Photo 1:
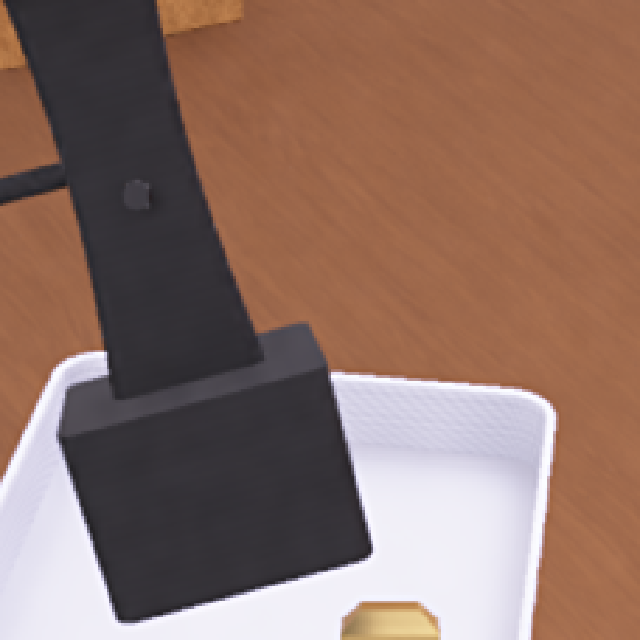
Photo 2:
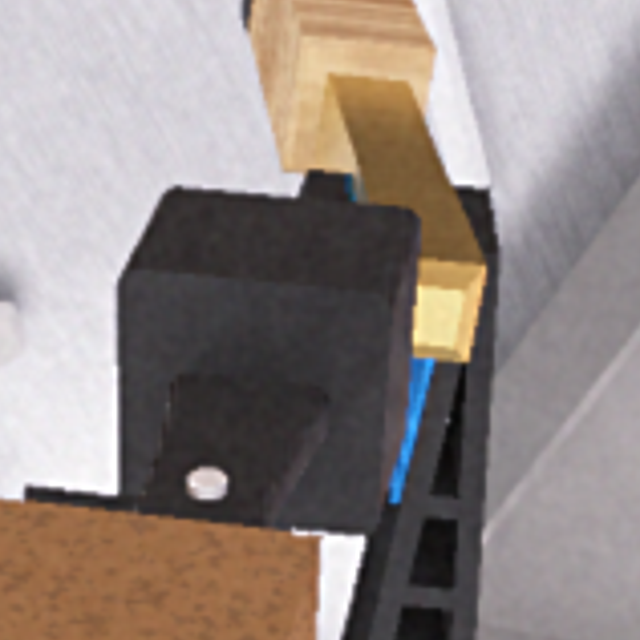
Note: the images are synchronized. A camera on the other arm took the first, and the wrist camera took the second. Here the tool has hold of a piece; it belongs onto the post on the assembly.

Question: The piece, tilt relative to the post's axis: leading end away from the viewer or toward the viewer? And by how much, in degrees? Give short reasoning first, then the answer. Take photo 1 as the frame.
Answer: If it were straight, the piece would be seen about 82° from end-on
It's seen about 74° from end-on
Its back end leans 82 - 74 = 8° toward the viewer, so its leading end points away from the viewer
Answer: Away, 8°
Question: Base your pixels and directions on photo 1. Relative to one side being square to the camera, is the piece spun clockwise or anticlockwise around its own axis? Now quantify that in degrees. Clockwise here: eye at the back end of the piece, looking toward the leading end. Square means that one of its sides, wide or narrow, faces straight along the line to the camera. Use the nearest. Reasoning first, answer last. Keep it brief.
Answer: Across its leading end, its midline runs from (118, 590) to (363, 524)
Square to the camera, that would run from (118, 591) to (362, 523)
So it's rolled about 2° clockwise
Answer: Clockwise, 2°
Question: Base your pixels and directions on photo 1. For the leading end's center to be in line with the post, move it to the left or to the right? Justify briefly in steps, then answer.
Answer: Leading end at (240, 557), post at (390, 605)
Gap along the axis ≈ 3.2 mm
Pushed straight on, it lands at (242, 605)
Its miss has a component of 148.1 px to the left
Scale that way ≈ 14.71 px/mm
Offset = 148.1 / 14.71 = 10.1 mm
Answer: Right
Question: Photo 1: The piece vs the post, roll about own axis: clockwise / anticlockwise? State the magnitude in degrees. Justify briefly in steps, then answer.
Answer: Across its leading end, its midline runs from (118, 590) to (363, 524)
Matched to the post, that would run from (119, 586) to (363, 527)
So it's rolled about 6° anticlockwise
Answer: Anticlockwise, 6°
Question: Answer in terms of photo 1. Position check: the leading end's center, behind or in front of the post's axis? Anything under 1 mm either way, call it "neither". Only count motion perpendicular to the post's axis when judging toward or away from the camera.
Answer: neither
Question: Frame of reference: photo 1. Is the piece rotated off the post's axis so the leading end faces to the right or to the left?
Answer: Right
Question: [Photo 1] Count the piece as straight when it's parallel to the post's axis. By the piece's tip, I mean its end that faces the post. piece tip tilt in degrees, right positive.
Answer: 14
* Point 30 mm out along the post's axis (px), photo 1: (390, 127)
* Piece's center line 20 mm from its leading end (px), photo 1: (154, 254)
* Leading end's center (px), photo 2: (285, 316)
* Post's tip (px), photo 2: (430, 316)
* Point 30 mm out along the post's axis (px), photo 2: (491, 491)
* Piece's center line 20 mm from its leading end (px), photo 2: (224, 468)
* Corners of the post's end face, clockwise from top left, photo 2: (407, 285), (464, 291), (453, 347), (396, 341)
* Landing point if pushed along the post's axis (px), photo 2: (282, 300)
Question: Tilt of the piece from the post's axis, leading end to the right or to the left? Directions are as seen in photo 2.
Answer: Right
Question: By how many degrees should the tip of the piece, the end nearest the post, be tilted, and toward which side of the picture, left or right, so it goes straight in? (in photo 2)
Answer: 16° to the left
